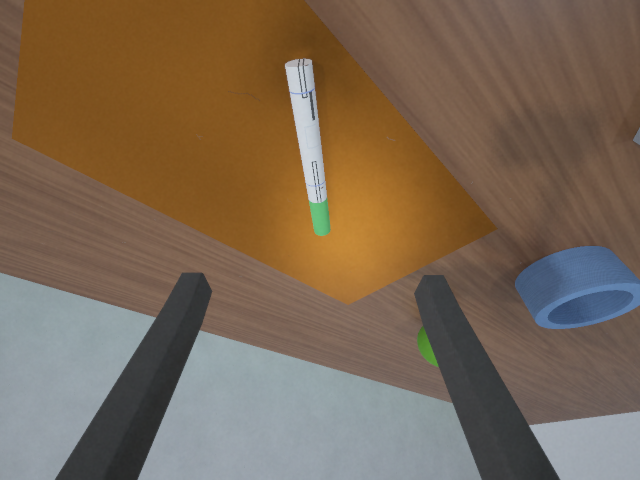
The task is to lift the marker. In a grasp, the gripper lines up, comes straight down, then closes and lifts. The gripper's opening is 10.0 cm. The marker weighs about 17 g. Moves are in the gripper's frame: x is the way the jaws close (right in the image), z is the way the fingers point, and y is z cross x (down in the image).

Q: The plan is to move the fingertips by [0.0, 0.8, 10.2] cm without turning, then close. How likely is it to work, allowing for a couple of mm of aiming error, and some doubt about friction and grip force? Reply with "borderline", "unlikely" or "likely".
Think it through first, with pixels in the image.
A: Open fingertips: [248, 174] and [381, 177]
Their height above the table: 1.9 cm
Way in: clear.
Between the pads: nothing. They close 0.3 cm short of it.
Answer: unlikely

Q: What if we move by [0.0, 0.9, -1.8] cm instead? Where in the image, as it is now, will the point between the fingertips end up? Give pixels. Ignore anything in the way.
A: [313, 328]

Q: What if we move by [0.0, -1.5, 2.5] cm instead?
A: [315, 225]

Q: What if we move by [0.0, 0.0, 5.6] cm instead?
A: [315, 207]

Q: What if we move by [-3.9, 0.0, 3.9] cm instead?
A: [245, 226]

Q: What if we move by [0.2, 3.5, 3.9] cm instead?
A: [317, 263]

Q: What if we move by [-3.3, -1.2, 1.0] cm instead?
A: [244, 250]

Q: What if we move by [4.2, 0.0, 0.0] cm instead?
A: [401, 284]

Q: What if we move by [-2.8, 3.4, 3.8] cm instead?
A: [272, 263]
